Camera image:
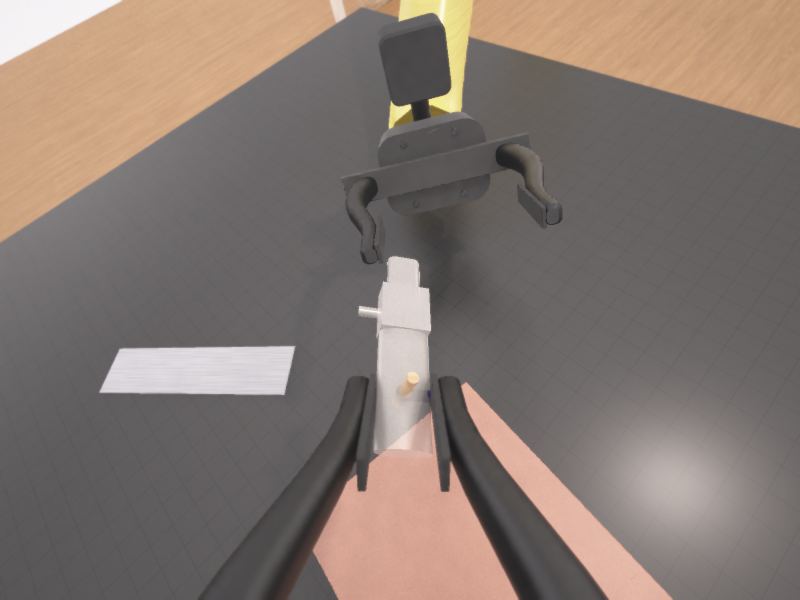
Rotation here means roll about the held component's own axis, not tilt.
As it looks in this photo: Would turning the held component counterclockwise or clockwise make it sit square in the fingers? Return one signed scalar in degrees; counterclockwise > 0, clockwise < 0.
14
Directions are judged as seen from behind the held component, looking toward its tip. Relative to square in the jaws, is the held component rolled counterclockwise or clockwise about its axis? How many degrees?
14° clockwise
